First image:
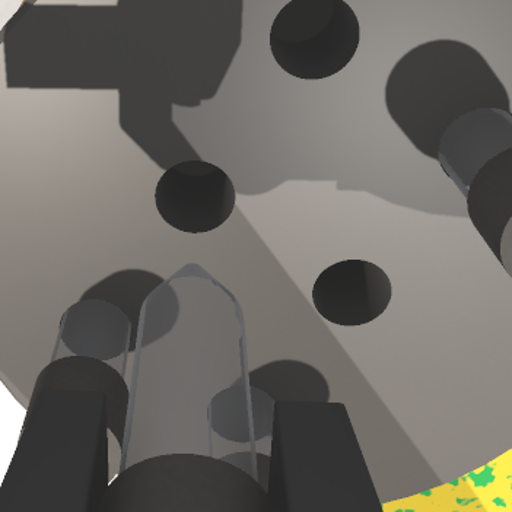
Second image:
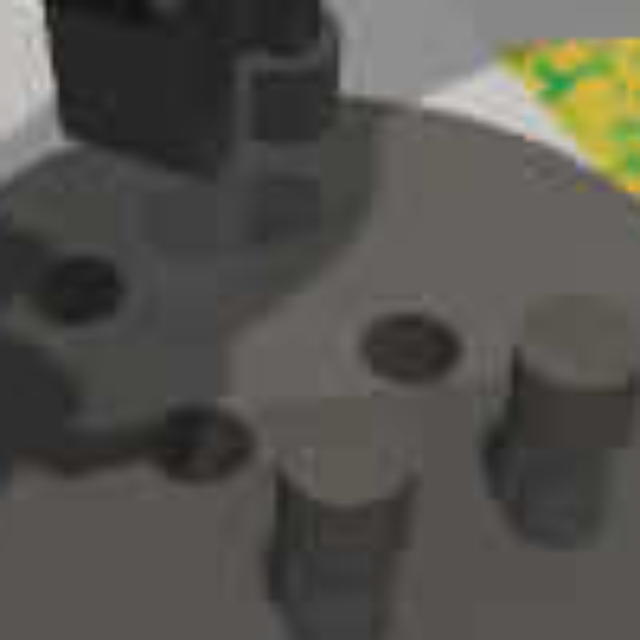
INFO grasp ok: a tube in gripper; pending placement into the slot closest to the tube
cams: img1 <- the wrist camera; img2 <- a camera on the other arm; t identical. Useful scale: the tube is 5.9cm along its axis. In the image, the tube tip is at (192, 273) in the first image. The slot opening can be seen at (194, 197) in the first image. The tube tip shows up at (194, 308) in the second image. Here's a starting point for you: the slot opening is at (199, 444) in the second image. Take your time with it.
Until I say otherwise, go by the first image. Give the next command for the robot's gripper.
It's lined up and straight, so push it straight in.
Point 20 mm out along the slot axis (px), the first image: (193, 252)
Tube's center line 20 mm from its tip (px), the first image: (190, 356)
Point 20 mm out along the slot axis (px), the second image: (197, 343)
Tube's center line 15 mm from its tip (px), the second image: (191, 222)
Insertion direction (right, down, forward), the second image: [-0.07, 0.66, 0.75]
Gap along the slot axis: 0.027 m
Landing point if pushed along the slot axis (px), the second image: (197, 445)
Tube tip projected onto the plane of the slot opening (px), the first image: (194, 196)
